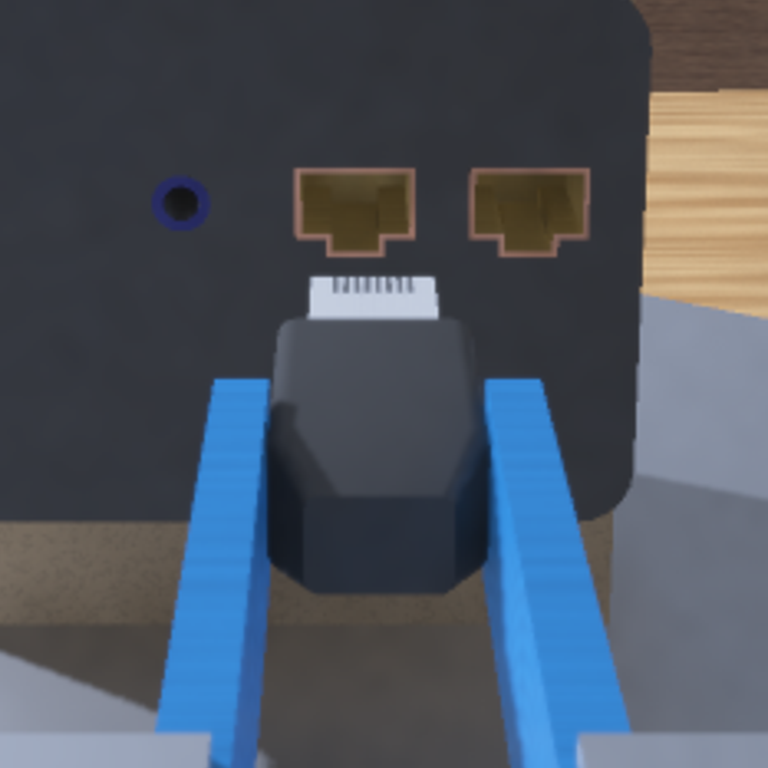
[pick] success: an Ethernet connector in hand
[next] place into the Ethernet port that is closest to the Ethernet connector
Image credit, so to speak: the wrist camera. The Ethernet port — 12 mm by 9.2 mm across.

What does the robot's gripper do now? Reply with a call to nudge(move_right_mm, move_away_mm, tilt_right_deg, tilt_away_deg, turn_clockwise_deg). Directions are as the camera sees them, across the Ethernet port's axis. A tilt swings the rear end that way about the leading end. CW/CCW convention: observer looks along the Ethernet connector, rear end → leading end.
nudge(-1.4, -1.3, 0, 1, 0)
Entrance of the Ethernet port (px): (355, 203)
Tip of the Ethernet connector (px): (372, 308)
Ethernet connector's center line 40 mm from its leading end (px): (379, 542)
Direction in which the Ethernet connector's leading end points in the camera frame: [0.00, -0.21, 0.98]
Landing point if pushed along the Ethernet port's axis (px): (368, 214)
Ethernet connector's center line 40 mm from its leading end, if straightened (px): (382, 547)
